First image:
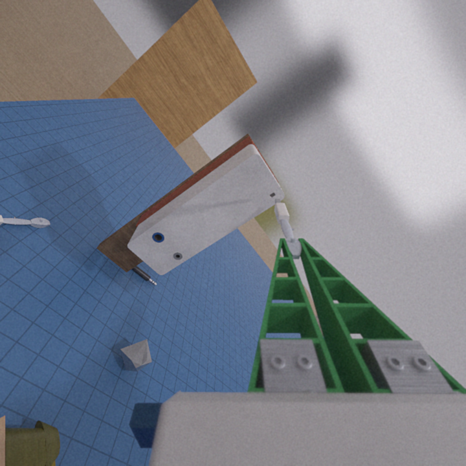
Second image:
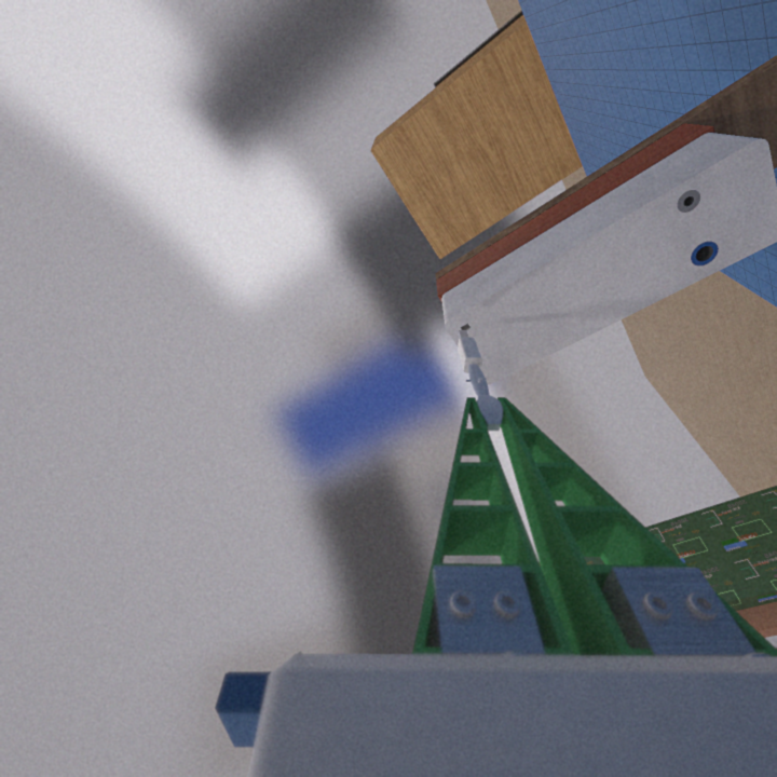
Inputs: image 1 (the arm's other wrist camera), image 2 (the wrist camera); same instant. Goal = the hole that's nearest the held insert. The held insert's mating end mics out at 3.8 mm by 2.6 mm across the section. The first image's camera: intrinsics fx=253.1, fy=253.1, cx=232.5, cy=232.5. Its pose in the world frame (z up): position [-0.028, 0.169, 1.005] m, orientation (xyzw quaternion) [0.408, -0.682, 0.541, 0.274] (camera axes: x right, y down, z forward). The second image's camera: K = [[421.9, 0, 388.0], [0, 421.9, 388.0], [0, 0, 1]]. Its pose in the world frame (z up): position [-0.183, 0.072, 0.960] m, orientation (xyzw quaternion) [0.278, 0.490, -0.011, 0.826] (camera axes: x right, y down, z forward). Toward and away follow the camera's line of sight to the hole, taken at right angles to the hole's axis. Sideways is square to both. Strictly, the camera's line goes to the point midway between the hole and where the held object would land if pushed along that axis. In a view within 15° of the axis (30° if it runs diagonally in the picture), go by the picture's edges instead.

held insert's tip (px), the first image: [277, 200]
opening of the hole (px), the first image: [272, 195]
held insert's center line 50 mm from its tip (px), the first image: [288, 234]
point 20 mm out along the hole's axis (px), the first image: [277, 205]
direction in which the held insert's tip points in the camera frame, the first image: [0.00, -0.54, 0.84]
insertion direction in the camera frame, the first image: [-0.05, -0.52, 0.85]
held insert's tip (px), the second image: [462, 332]
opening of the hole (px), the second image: [465, 327]
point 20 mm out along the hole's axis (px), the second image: [469, 347]
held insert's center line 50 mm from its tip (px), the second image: [481, 389]
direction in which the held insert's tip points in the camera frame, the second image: [0.00, -0.54, 0.84]
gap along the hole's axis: 7.6 mm
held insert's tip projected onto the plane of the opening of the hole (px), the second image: [460, 325]
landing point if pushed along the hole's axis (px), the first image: [275, 196]
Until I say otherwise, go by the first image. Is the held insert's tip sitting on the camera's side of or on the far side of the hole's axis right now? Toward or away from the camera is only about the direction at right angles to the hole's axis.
far side
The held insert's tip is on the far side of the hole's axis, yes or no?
yes
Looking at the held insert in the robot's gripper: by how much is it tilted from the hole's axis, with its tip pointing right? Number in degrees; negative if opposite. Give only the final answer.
3
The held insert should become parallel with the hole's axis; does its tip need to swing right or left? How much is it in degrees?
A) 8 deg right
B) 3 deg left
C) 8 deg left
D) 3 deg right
B
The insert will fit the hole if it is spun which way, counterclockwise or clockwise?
counterclockwise
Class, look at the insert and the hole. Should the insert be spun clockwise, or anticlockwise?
anticlockwise
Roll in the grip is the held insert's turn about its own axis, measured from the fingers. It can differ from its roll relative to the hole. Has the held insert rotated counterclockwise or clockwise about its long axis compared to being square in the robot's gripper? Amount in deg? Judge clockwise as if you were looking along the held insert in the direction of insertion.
Hard to tell from this view: somewhere between 14 deg clockwise and 23 deg counterclockwise. I'd look again from closer, or from another side.
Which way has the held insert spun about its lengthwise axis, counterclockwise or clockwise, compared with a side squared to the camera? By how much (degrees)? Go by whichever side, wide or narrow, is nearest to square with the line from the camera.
Can't tell exactly from this view: probably between 36 deg clockwise and 20 deg counterclockwise. I'd look again from closer, or from another side.
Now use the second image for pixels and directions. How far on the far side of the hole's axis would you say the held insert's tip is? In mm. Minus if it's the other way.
-1.8
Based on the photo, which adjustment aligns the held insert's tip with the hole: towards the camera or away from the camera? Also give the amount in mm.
away, 1.8 mm
